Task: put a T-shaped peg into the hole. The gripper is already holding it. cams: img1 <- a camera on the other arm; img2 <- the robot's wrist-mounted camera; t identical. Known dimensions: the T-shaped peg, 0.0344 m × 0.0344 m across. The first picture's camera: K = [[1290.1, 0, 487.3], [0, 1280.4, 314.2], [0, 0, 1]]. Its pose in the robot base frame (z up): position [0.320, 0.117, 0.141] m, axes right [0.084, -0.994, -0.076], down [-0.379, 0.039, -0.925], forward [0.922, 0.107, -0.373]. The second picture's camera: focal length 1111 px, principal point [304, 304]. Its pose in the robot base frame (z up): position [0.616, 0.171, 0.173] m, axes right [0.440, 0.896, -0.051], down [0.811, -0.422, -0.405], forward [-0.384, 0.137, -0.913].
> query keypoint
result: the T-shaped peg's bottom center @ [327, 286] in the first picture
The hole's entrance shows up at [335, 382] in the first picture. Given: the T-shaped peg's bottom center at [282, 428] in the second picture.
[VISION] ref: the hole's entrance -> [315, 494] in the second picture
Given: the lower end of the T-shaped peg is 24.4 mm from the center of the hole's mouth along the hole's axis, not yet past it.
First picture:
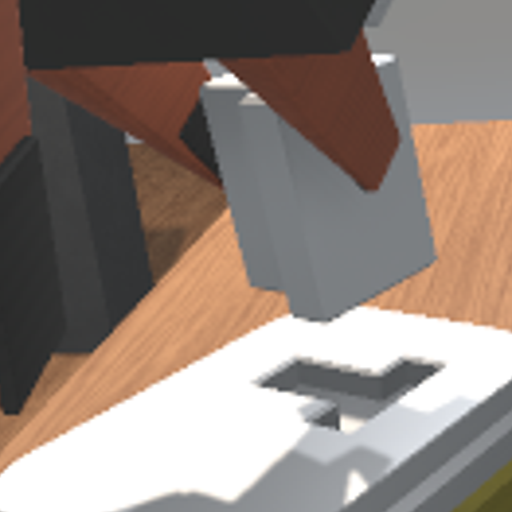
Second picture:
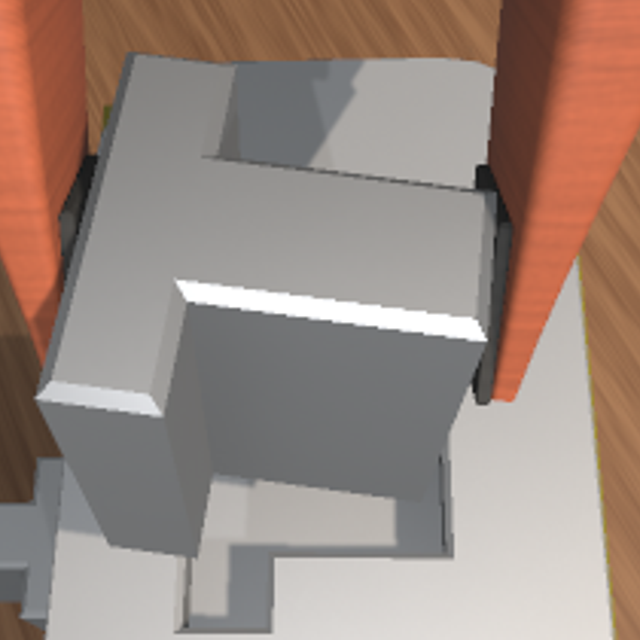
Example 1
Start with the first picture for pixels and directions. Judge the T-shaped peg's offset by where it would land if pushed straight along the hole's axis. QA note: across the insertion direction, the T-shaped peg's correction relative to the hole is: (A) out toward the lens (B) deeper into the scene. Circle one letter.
B

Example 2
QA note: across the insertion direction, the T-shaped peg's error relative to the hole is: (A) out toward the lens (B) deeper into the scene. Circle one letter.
A

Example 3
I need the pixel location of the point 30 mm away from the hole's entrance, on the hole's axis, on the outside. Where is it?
[319, 257]

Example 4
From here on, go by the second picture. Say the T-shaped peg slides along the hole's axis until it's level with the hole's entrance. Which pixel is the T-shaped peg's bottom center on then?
[294, 481]

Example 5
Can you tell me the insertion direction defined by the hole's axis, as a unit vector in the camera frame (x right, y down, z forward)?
[0.05, 0.40, 0.91]

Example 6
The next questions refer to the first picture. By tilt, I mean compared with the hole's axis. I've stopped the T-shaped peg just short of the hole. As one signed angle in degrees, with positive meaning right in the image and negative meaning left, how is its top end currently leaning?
-5°

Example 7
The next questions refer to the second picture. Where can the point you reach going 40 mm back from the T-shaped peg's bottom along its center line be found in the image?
[286, 269]

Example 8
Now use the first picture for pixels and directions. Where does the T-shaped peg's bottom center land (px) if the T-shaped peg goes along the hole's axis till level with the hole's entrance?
[340, 387]

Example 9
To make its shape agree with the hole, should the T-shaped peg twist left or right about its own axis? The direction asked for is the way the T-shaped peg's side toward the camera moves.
right

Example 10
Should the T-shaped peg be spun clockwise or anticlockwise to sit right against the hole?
anticlockwise

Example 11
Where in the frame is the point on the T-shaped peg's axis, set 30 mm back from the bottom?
[296, 153]

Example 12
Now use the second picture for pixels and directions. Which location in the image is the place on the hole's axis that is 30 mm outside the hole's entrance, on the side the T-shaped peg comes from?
[304, 429]
